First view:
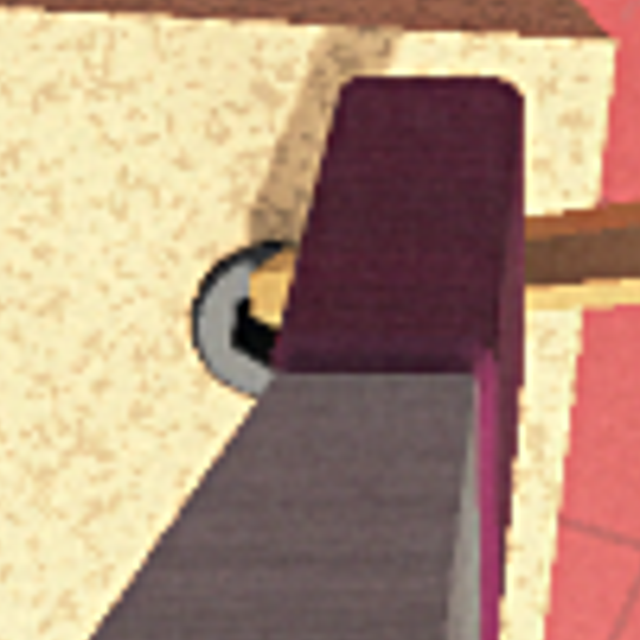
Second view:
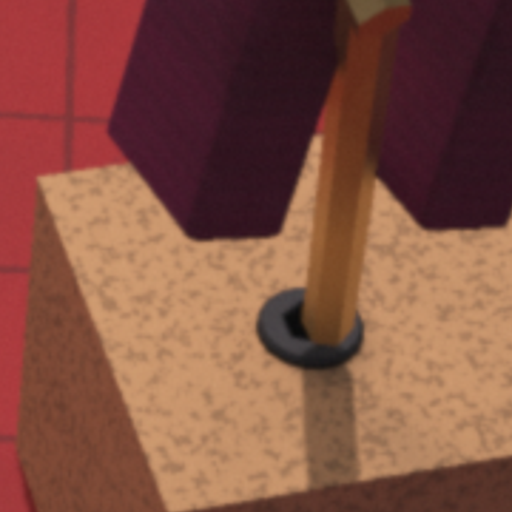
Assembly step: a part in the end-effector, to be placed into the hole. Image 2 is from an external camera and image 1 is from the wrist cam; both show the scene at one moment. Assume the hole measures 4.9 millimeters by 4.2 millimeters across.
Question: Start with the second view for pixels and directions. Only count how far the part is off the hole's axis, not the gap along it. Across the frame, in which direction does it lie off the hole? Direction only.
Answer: right
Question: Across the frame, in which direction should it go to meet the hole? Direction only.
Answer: left
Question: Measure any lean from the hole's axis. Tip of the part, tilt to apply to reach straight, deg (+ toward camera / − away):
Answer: 25°
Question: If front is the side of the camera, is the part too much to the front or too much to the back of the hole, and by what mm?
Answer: Too much to the front, 2.6 mm.
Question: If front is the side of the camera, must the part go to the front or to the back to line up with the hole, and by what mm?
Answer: To the back, 2.6 mm.
